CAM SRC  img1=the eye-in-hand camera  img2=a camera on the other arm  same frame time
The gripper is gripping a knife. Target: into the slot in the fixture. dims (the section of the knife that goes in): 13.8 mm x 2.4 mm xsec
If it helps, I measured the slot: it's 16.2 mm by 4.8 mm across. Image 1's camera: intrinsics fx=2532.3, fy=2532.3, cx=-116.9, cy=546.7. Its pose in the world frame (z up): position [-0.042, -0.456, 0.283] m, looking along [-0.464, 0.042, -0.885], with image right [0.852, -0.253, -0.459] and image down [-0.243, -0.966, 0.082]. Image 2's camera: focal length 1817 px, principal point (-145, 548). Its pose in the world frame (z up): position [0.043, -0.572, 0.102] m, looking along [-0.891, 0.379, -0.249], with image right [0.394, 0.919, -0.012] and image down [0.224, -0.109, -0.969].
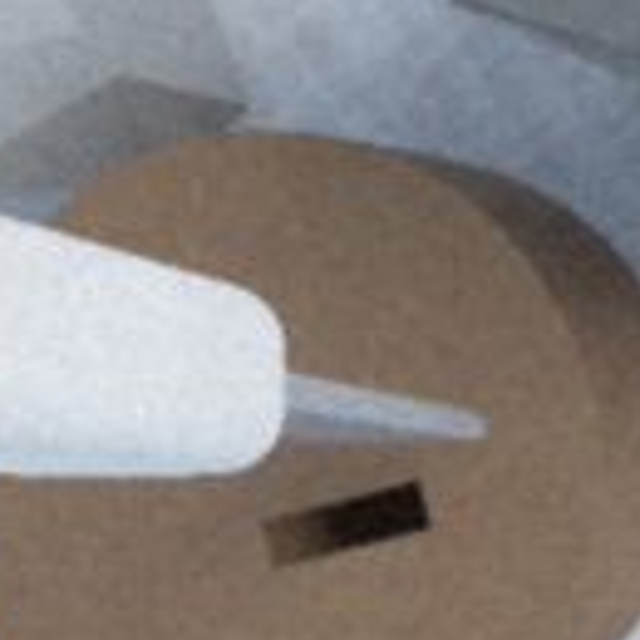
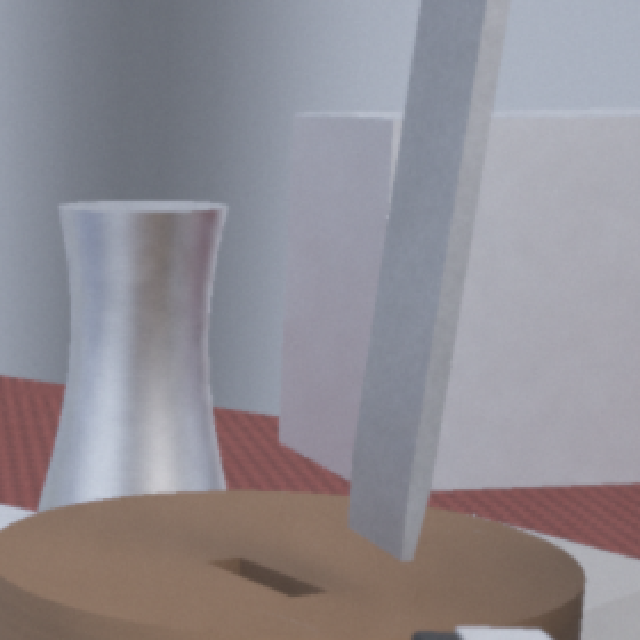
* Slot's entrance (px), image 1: (345, 525)

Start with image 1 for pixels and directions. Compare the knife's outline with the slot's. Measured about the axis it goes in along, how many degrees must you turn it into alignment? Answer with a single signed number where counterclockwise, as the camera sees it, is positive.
+14 degrees

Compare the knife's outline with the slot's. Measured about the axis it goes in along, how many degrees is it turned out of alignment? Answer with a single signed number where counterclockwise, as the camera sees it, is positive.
-14 degrees
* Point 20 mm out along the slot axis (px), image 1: (277, 542)
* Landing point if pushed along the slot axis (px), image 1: (429, 428)
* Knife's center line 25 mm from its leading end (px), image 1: (340, 418)

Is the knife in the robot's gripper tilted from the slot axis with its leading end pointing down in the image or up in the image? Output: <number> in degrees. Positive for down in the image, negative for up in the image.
4

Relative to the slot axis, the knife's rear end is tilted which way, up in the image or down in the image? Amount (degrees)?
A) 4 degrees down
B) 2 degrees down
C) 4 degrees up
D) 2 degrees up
C

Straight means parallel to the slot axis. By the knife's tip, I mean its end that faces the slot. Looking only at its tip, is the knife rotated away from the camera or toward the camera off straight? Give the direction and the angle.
Away from the camera, 3°

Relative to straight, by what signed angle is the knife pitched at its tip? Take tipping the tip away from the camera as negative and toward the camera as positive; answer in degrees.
-3°
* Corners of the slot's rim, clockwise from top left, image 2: (204, 561), (240, 557), (329, 592), (292, 597)
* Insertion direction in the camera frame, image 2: [0.01, 0.97, 0.25]
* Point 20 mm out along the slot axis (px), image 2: (273, 396)
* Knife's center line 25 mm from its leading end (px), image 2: (416, 307)
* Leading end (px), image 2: (379, 543)
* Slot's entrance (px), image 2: (265, 576)

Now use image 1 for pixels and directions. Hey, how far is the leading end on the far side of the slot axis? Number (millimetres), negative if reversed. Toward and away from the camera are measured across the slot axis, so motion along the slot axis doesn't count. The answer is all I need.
-10

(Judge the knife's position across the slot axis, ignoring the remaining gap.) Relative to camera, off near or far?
Near
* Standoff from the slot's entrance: 5 mm
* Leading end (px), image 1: (413, 430)
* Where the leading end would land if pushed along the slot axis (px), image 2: (376, 592)
